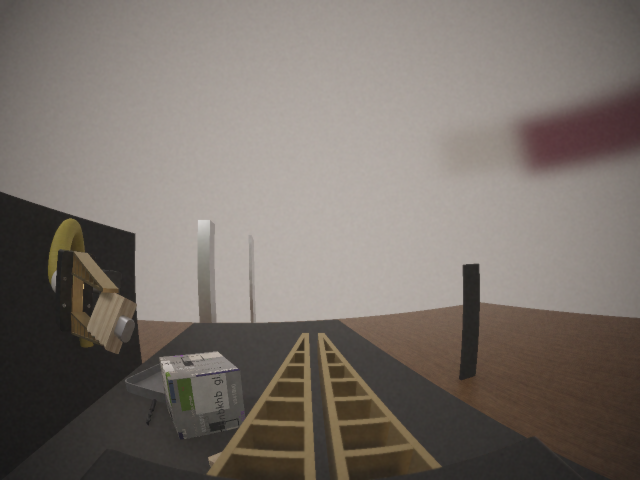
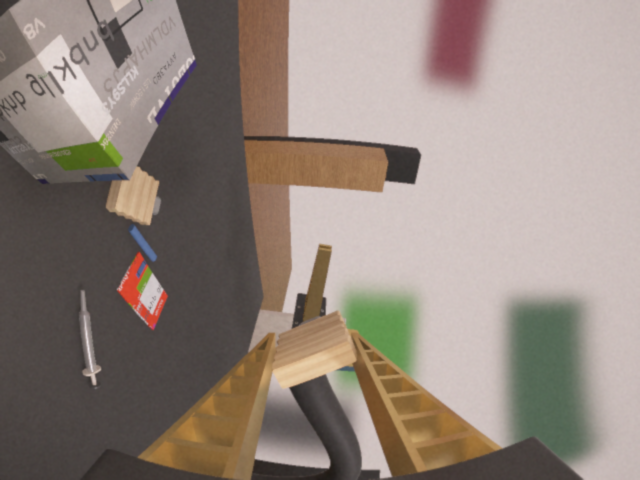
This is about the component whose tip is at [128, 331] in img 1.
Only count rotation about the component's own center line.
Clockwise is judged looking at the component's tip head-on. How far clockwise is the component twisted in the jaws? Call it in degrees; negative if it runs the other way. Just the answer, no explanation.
24
